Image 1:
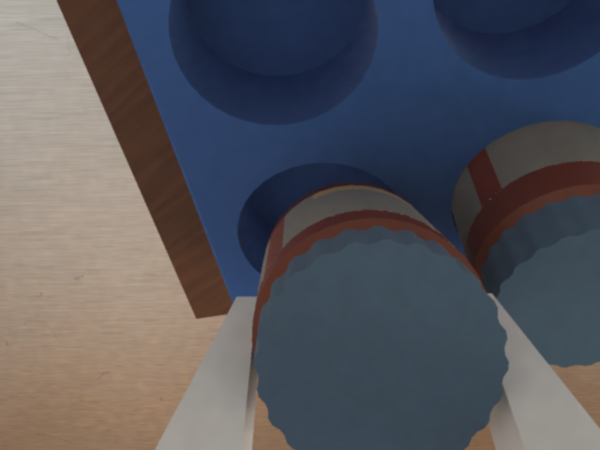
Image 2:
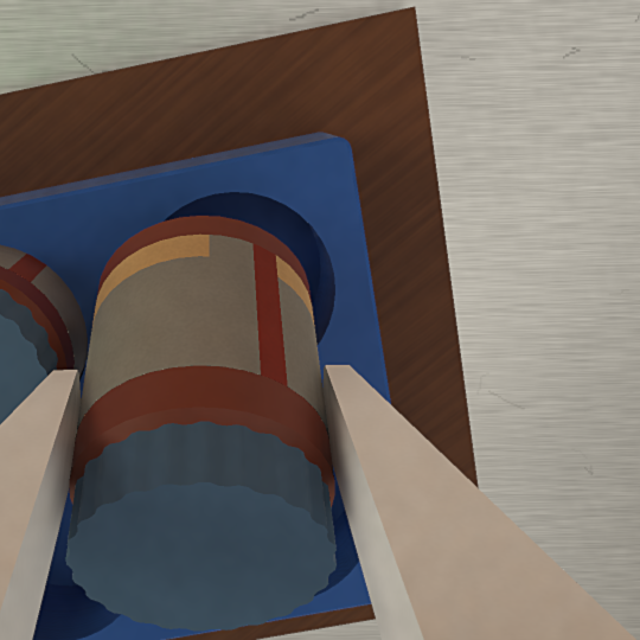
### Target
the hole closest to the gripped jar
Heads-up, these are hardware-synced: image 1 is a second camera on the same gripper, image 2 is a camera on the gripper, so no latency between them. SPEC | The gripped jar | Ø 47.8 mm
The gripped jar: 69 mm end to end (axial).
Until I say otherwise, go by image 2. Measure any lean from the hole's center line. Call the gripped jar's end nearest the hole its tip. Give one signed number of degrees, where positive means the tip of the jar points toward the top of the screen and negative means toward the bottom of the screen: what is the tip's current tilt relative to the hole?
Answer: 28
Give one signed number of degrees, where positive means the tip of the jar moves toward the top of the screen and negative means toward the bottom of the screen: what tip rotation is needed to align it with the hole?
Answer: -28
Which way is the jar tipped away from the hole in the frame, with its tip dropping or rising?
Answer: rising
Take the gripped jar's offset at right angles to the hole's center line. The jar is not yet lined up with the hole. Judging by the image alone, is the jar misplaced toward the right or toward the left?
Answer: Toward the left
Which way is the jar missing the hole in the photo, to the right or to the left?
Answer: It's missing it to the left.
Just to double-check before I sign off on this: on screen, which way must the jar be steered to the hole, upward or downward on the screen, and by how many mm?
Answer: Downward, 2 mm
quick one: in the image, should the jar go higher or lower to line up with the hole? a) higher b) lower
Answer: b
